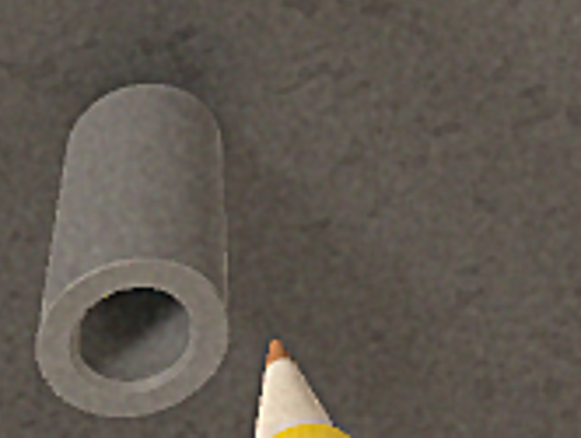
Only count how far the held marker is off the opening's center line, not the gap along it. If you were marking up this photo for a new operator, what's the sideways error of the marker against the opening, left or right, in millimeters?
Right, 21 mm

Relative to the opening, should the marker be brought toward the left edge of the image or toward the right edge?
It should be brought toward the left edge.

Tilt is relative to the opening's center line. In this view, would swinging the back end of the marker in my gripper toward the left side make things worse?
No

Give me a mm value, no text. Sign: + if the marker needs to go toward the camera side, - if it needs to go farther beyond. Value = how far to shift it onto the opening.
2

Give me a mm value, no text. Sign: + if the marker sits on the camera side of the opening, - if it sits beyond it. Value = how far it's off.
-2

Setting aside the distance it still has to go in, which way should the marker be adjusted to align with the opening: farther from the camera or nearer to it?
Nearer

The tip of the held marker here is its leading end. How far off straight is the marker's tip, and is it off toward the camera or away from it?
10°, away from the camera

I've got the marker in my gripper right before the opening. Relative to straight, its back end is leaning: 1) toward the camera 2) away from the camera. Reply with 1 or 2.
1

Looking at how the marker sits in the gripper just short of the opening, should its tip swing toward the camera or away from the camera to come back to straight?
Its tip should swing 10° toward the camera.
